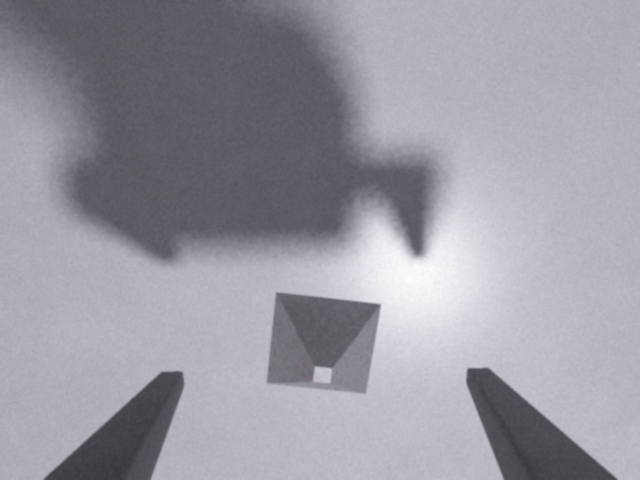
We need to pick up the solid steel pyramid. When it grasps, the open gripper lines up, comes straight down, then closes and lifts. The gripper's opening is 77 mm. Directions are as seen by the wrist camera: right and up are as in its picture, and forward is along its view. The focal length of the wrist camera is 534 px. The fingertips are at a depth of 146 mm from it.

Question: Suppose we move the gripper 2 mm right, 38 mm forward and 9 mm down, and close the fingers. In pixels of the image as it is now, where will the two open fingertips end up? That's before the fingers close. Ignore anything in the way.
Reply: [216, 375] and [440, 373]

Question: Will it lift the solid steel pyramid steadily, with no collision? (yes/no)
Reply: no

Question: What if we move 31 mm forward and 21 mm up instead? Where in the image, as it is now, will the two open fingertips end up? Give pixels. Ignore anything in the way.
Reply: [207, 292] and [440, 289]

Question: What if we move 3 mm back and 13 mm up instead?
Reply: [180, 332] and [469, 329]

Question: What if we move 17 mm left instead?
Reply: [123, 378] and [405, 375]

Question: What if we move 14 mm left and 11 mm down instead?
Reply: [134, 419] and [416, 416]

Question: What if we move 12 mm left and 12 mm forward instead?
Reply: [155, 367] and [415, 364]
